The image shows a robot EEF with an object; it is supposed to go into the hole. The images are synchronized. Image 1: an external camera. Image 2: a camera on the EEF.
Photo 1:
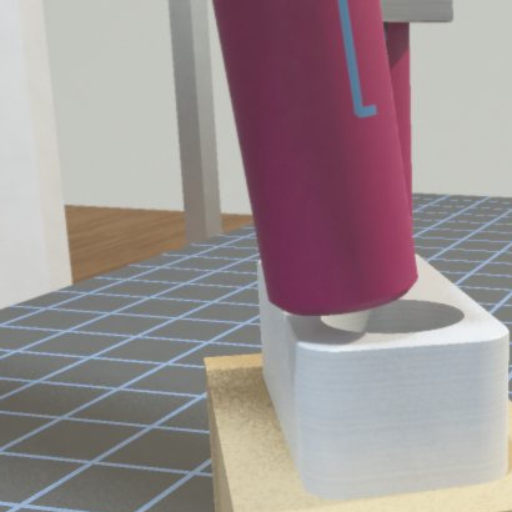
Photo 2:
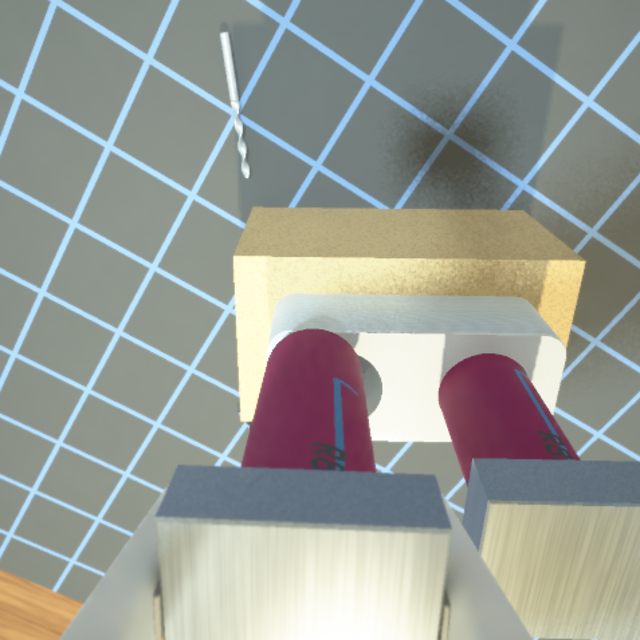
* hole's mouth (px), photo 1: (393, 315)
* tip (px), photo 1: (345, 296)
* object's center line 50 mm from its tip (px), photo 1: (302, 32)
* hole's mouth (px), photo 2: (337, 390)
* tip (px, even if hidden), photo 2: (313, 371)
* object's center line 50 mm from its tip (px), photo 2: (309, 457)
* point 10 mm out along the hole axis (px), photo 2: (338, 407)
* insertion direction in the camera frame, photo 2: [0.02, -0.43, 0.90]
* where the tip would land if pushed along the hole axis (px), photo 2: (313, 360)
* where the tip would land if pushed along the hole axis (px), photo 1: (346, 328)
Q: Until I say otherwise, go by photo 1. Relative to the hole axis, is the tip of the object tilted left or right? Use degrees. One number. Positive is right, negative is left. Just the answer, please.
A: 7.0
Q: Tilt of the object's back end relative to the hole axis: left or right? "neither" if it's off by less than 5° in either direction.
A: left
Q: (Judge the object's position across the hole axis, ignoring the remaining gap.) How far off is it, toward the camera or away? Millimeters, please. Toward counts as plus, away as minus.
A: +10 mm
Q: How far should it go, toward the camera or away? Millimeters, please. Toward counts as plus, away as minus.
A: -10 mm
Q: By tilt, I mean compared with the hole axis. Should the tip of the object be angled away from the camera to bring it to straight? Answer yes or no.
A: no
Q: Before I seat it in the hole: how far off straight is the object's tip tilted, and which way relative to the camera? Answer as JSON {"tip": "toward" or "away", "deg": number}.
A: {"tip": "away", "deg": 2.2}
